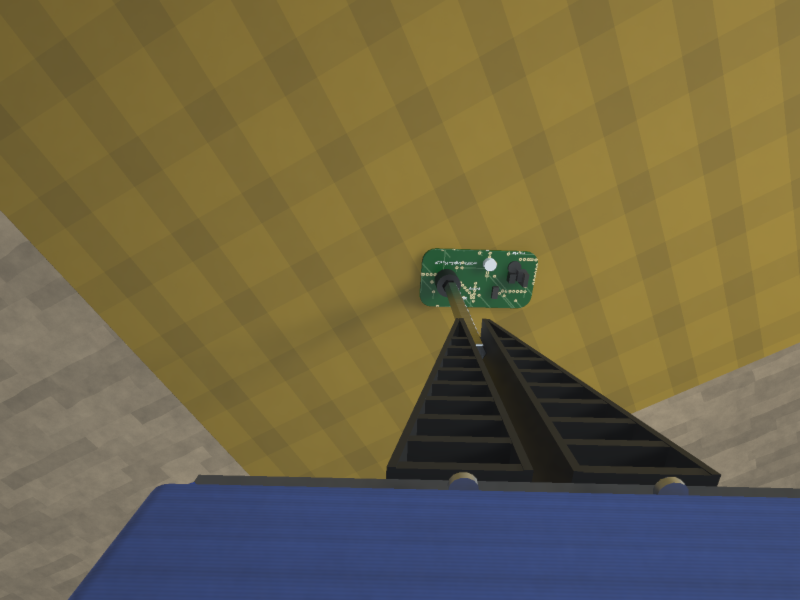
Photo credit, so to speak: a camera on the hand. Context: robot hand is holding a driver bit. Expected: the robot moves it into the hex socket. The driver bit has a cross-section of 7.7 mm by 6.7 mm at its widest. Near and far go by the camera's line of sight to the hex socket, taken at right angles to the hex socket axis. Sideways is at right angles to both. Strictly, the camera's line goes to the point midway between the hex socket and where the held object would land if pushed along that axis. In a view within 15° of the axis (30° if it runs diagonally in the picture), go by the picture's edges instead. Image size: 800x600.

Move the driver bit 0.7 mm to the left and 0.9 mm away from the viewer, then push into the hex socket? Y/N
No. Tilt the driver bit's tail end 5° away from the viewer, pivoting on its tip. Then make that move, and guide it straight in.
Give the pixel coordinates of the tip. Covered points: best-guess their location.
(451, 288)
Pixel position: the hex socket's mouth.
(448, 286)
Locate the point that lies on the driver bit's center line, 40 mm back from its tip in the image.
(461, 313)
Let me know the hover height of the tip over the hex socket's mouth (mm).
6.0 mm
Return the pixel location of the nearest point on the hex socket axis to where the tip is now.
(450, 289)
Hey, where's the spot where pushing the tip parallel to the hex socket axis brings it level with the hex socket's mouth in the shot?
(449, 284)
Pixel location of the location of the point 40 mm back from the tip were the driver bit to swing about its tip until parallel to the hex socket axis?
(467, 319)
